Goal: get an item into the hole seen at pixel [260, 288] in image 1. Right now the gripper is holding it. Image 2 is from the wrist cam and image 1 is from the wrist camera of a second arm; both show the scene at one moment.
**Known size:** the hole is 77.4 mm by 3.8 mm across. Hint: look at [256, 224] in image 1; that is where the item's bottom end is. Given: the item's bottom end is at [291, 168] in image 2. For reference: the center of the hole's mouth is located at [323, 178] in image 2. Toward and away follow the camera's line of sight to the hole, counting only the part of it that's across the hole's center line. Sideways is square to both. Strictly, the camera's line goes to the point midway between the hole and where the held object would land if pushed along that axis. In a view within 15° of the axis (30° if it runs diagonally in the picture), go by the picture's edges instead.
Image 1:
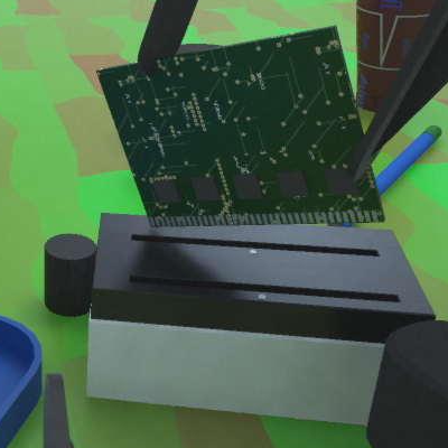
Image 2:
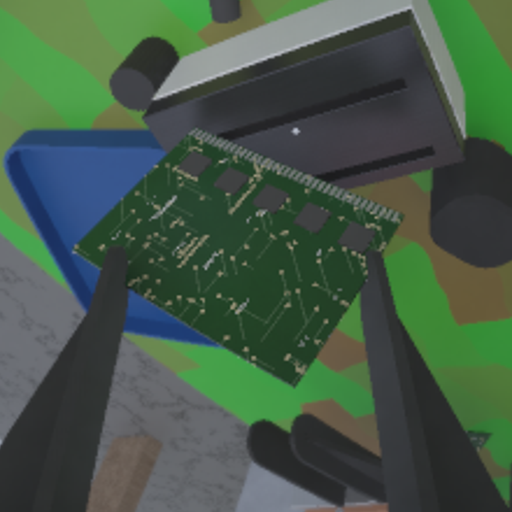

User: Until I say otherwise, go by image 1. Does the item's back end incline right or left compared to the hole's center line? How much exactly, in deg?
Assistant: left, 21°

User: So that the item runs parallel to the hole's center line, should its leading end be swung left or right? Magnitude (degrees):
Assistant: left, 21°

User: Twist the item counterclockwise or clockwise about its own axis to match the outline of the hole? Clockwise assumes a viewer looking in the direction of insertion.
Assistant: counterclockwise

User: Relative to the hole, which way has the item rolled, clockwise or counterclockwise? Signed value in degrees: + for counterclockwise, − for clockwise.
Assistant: -27

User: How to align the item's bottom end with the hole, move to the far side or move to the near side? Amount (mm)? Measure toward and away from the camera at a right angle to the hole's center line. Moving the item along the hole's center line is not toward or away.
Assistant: near side, 15.8 mm

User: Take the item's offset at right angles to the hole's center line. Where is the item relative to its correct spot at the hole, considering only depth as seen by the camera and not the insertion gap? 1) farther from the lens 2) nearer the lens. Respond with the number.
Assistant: 1

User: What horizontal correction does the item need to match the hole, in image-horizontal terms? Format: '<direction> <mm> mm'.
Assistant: right 3.4 mm

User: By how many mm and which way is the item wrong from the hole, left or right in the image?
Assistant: 3.4 mm left

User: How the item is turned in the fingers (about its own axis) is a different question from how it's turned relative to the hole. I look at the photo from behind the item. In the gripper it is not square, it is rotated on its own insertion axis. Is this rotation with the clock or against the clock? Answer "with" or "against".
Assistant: against

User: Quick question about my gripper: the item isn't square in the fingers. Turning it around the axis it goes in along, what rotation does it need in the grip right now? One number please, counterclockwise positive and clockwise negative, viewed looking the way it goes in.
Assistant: -7°
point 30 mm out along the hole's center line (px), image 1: [272, 200]
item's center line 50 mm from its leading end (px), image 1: [211, 77]
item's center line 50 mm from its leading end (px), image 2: [190, 290]
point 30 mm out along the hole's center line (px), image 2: [305, 244]
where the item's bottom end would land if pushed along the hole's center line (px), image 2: [300, 142]
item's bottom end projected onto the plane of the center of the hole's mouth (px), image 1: [252, 260]
